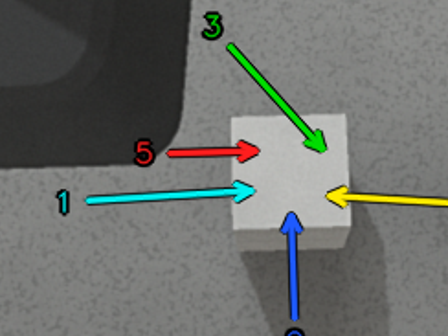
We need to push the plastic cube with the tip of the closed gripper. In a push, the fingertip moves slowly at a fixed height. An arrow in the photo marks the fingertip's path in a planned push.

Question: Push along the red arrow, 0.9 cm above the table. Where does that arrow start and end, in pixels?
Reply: From (170, 153) to (255, 151)

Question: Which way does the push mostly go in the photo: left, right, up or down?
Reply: right

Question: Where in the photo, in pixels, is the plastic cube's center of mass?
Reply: (289, 185)

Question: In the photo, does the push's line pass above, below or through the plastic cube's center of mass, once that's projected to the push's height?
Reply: Above it

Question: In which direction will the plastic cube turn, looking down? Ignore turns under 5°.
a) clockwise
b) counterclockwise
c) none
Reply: a
